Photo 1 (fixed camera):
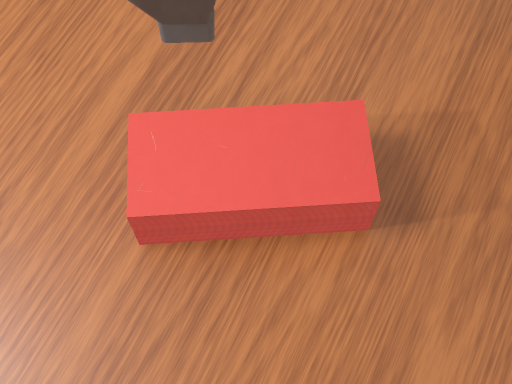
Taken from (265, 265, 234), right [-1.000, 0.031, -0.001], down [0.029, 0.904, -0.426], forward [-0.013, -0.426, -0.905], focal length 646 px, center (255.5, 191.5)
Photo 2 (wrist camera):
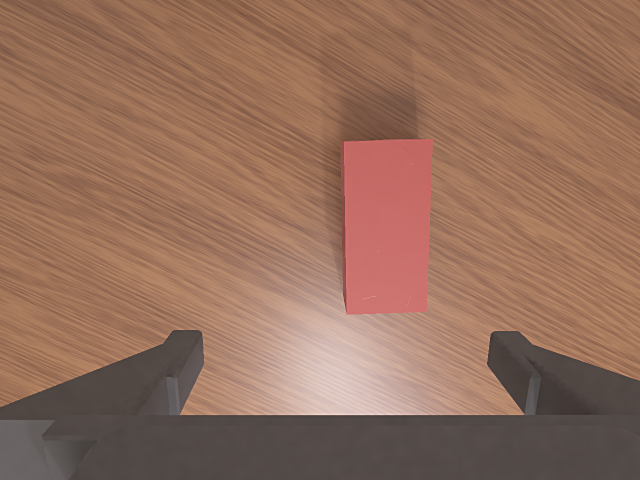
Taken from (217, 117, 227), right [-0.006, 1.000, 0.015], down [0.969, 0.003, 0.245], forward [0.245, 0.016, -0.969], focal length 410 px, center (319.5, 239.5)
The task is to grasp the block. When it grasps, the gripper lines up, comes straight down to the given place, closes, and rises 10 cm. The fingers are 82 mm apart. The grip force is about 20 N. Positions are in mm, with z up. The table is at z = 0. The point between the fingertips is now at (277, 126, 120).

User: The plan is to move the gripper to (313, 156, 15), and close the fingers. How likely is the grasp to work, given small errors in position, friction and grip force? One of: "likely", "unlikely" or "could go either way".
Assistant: unlikely
